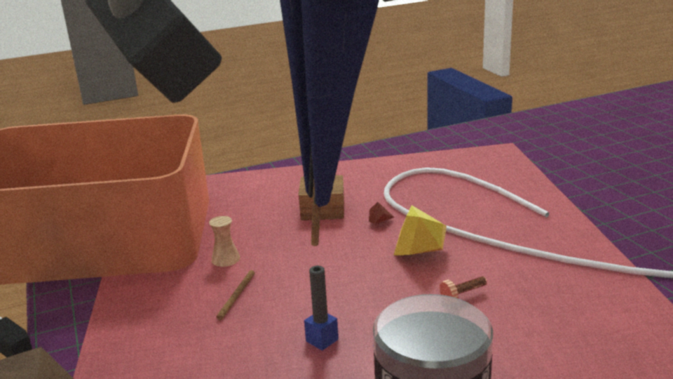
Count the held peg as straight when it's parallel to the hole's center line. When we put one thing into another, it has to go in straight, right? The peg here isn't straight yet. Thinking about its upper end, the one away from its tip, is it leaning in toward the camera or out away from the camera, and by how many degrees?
In toward the camera, 10 degrees.
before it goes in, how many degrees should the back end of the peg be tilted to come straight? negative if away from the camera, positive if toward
-10°
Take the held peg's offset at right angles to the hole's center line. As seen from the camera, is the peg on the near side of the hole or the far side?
near
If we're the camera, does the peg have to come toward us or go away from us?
away from us
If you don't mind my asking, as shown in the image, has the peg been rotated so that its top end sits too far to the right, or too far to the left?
Its top end sits 6° too far to the right.
